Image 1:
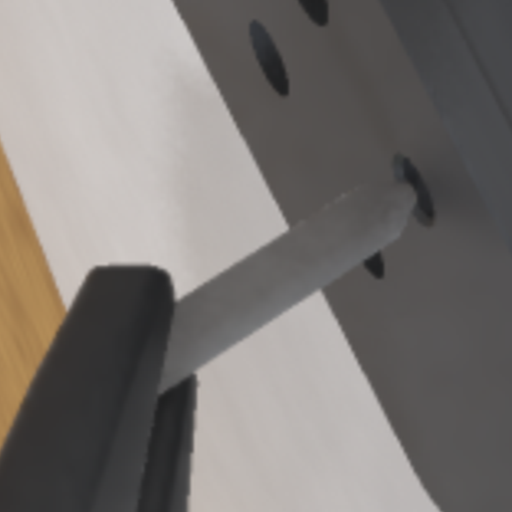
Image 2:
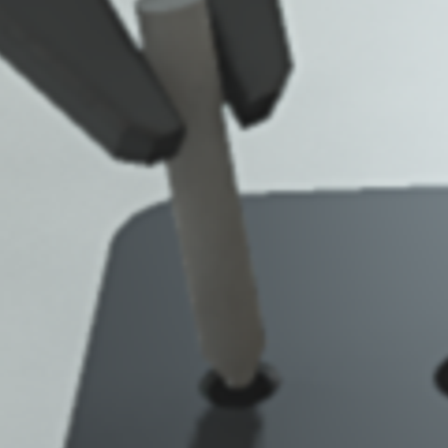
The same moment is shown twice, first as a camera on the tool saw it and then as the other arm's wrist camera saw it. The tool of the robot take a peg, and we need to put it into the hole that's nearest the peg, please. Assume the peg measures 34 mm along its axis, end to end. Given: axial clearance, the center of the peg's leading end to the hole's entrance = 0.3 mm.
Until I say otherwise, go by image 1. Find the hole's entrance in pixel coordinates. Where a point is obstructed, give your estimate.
(413, 190)

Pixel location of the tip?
(409, 191)

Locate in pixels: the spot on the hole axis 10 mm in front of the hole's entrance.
(311, 238)

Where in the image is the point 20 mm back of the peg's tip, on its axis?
(219, 314)

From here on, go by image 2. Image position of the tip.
(240, 381)

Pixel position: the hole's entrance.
(239, 383)

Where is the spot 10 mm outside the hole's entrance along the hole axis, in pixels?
(227, 286)

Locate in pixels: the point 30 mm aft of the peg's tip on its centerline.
(178, 50)

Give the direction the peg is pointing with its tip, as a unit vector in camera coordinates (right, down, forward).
[0.14, 0.87, 0.47]

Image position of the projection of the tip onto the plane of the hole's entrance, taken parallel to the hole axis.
(240, 384)

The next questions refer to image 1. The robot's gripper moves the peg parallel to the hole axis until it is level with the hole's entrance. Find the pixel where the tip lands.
(412, 190)

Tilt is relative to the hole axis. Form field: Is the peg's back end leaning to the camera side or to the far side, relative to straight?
The back end leans 5° to the camera side.

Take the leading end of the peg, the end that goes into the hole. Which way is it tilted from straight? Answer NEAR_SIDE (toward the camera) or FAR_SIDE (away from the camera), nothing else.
FAR_SIDE

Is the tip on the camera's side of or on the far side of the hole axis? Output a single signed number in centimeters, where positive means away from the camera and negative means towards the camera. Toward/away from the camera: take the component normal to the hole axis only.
+0.01

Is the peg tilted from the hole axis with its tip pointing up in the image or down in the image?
Up

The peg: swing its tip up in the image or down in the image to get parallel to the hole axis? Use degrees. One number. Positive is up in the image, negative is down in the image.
-7

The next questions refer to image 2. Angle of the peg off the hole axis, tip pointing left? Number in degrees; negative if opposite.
-3

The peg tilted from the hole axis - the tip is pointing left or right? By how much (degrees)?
Right, 3 degrees
